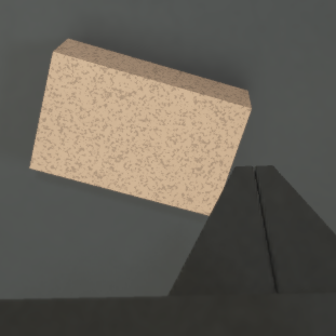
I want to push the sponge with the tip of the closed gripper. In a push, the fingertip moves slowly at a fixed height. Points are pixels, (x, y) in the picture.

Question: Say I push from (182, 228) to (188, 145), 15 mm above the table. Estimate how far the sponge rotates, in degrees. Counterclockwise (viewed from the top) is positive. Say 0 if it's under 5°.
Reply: 25
